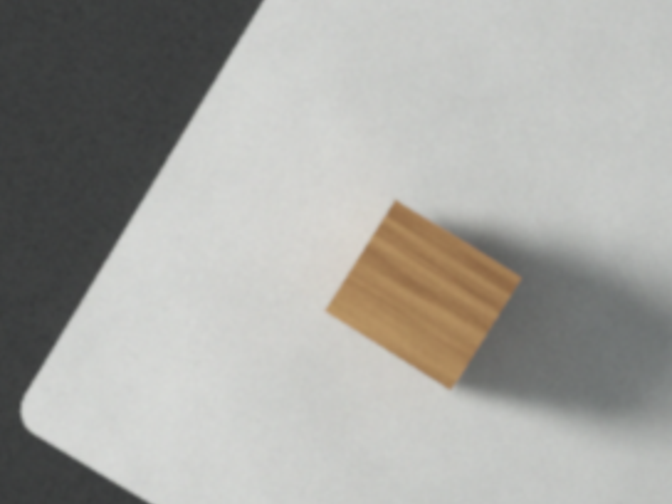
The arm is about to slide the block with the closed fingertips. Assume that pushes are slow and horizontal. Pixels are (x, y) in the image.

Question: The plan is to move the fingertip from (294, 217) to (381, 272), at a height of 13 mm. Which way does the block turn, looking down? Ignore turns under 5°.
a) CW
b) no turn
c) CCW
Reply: b
